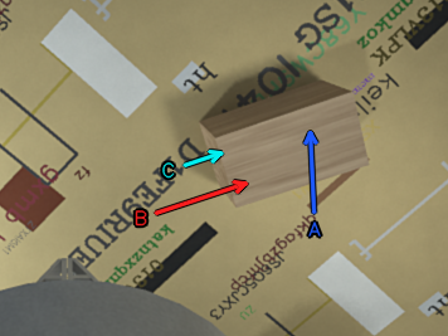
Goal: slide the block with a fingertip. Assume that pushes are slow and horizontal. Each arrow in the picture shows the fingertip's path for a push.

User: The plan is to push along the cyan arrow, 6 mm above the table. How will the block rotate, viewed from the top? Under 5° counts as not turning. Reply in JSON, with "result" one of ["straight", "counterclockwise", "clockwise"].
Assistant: {"result": "straight"}
